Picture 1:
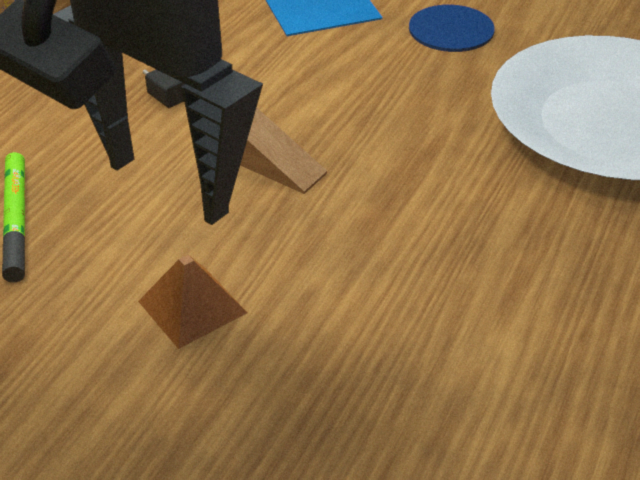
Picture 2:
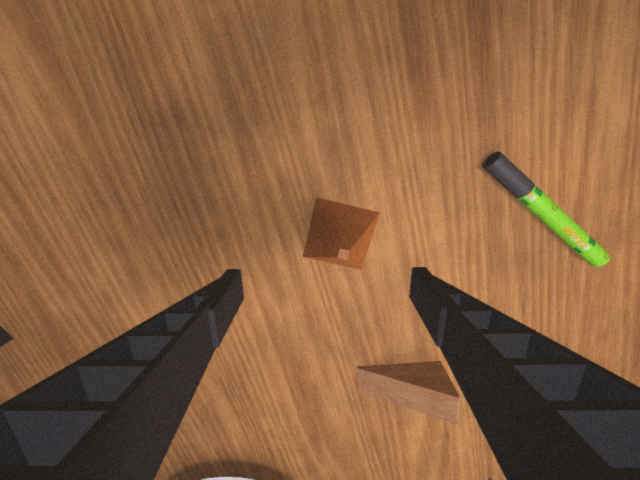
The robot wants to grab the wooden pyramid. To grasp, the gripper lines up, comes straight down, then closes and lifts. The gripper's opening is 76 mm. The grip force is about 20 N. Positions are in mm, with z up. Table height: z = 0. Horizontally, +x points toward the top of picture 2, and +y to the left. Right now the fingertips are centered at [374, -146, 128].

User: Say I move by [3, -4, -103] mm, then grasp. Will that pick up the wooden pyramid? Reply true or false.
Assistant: false

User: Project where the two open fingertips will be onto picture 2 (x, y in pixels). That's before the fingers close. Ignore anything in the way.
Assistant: [282, 220] and [377, 219]

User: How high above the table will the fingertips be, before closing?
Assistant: 25 mm
